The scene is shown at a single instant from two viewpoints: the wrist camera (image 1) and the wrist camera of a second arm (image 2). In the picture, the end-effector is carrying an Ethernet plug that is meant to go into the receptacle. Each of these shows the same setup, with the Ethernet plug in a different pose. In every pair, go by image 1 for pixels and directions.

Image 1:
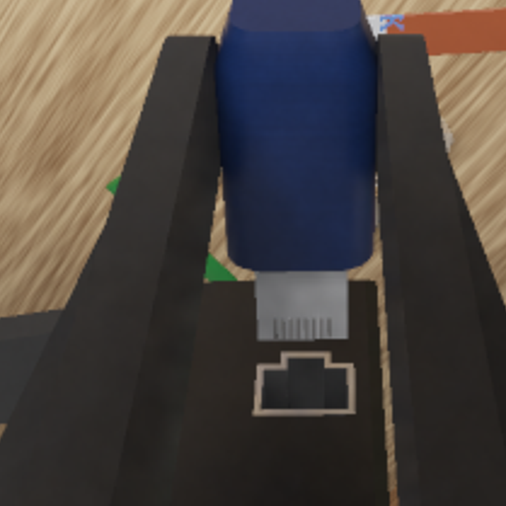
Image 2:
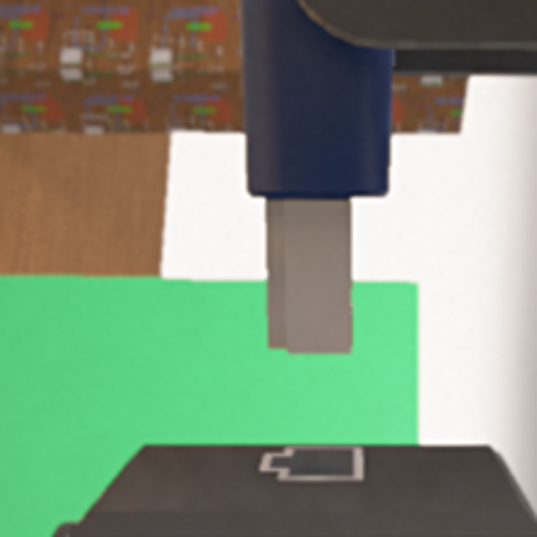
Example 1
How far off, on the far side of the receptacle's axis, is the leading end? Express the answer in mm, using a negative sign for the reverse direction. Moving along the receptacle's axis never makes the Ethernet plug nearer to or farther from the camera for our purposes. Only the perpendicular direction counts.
0.0
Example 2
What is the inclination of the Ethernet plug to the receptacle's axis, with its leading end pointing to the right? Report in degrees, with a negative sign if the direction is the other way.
0
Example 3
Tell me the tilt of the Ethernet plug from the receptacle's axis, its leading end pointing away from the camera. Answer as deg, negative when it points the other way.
0
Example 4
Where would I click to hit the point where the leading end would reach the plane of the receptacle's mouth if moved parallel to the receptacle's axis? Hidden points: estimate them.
(305, 388)
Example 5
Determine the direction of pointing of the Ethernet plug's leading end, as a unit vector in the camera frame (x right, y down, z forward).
[0.00, 0.88, 0.48]

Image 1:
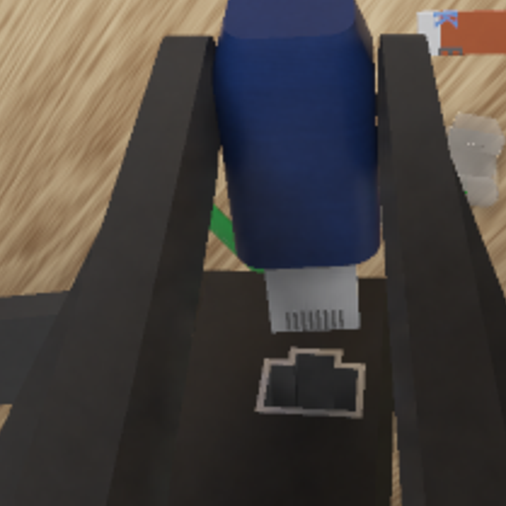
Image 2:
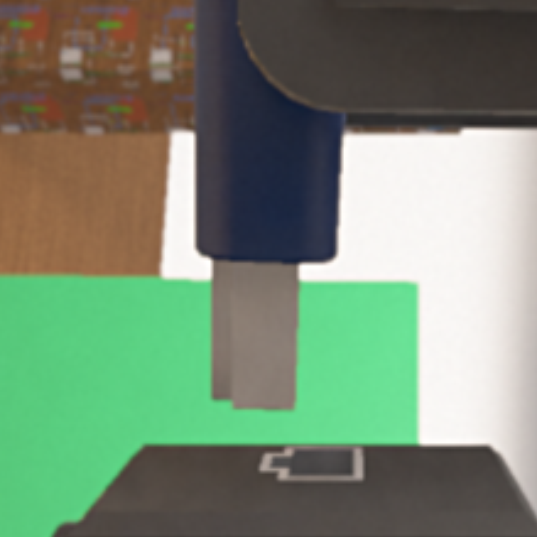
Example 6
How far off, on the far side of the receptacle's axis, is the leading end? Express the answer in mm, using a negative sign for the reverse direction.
6.2
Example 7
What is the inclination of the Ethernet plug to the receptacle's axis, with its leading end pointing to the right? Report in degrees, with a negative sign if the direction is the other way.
3
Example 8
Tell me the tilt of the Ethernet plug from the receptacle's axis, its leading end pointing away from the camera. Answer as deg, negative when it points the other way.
3
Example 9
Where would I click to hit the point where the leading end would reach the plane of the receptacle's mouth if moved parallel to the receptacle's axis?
(316, 351)
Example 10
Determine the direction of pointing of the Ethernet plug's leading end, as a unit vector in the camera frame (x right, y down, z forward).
[0.04, 0.85, 0.52]

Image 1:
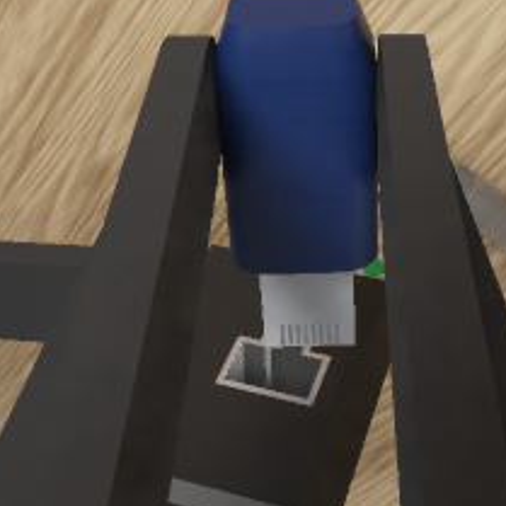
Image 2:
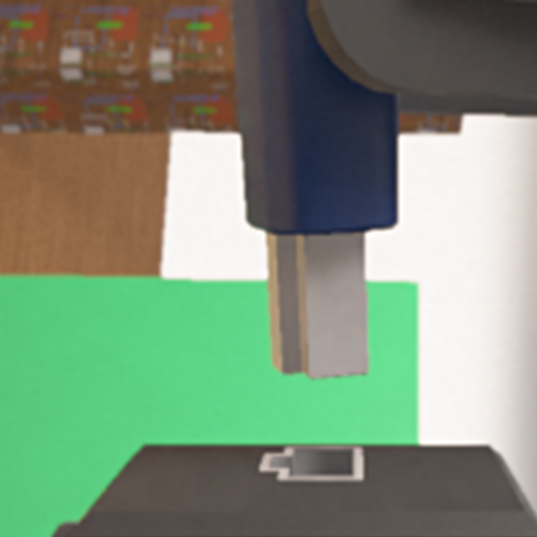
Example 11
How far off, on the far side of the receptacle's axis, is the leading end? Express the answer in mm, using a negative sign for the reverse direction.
-2.2
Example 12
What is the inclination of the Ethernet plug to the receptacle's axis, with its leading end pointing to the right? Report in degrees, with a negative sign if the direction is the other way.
2
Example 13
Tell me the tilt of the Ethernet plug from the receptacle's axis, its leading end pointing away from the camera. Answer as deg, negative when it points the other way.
-2
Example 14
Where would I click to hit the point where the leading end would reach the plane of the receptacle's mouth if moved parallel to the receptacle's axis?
(311, 379)
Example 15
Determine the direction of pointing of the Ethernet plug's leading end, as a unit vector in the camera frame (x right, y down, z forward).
[0.03, 0.90, 0.44]

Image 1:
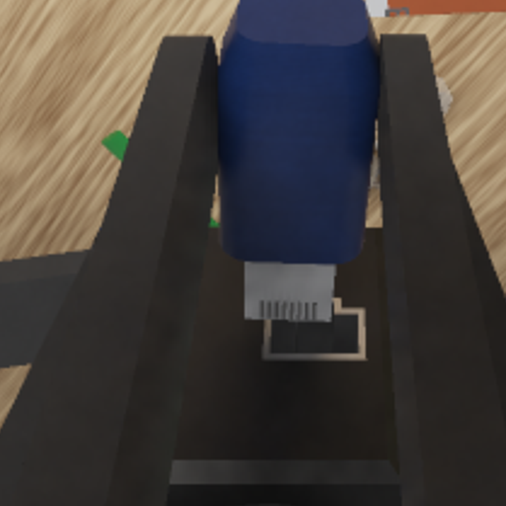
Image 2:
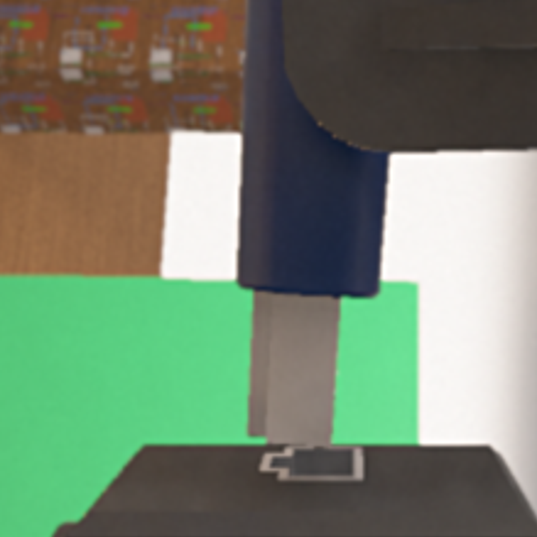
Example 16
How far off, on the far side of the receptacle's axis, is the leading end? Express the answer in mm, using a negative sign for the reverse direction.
2.2
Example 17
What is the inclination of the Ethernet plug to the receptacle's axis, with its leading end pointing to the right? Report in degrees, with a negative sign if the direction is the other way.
-2
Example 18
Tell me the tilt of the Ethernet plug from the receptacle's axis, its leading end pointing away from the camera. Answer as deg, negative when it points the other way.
4
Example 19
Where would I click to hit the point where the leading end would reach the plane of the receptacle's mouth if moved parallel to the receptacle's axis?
(288, 321)
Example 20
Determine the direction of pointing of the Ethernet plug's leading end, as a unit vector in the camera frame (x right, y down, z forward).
[-0.07, 0.82, 0.56]

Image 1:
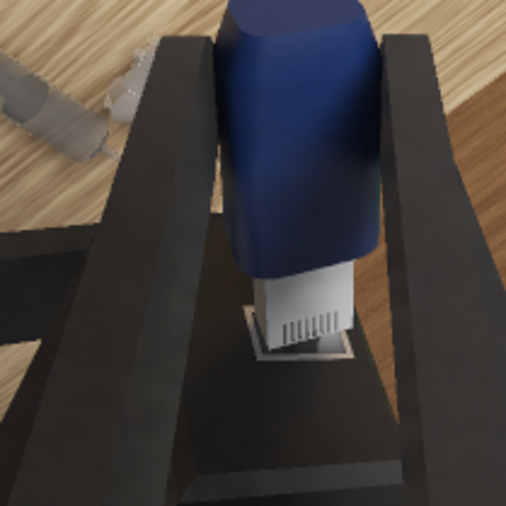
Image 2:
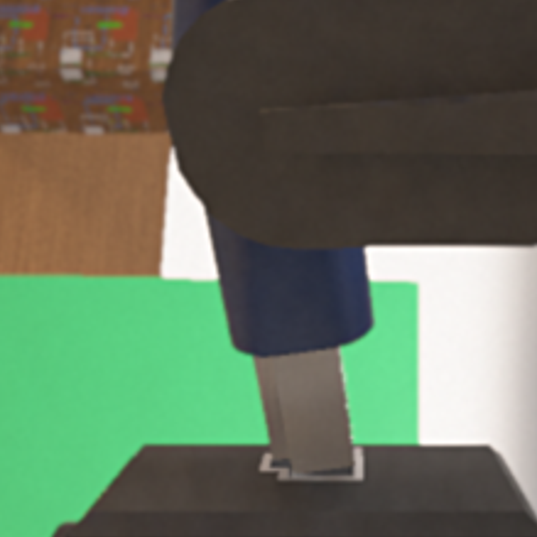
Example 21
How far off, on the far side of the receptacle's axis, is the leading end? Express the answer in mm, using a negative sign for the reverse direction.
0.0
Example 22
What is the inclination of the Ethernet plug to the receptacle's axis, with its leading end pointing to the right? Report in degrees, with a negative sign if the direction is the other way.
18
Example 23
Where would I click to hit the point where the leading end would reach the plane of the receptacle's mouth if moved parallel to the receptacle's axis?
(298, 333)
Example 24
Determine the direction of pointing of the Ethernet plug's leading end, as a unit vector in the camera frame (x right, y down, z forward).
[0.00, 0.88, 0.48]

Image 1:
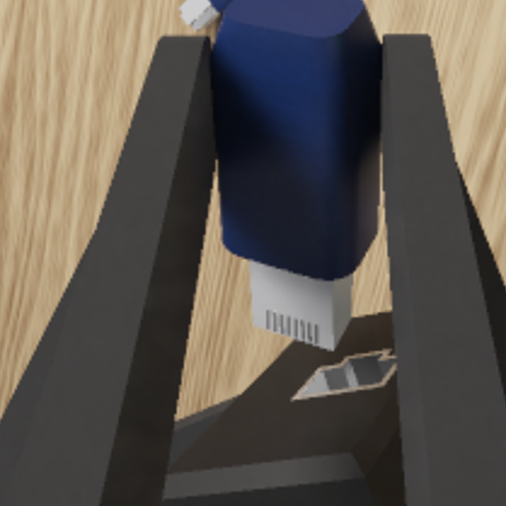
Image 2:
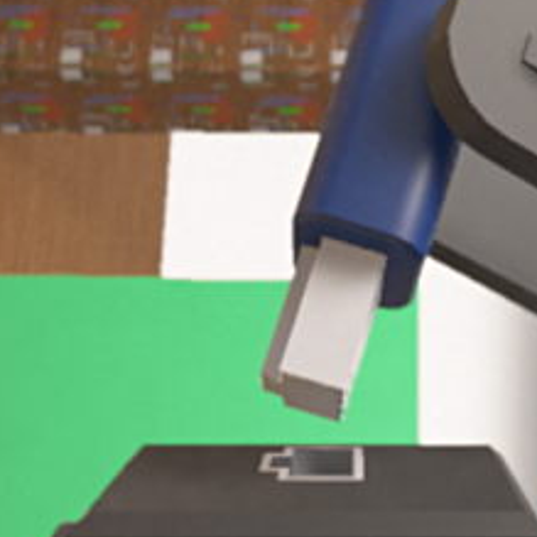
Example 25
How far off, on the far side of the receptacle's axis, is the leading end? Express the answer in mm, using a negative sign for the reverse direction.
3.3
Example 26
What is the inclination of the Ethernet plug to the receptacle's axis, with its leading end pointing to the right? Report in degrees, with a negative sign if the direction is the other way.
-13
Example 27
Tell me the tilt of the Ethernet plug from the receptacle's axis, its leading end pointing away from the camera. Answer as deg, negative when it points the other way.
30
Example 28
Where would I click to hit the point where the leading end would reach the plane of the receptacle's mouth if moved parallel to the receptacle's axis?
(322, 378)
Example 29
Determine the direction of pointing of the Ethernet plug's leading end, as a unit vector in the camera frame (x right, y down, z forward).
[0.00, 0.88, 0.48]
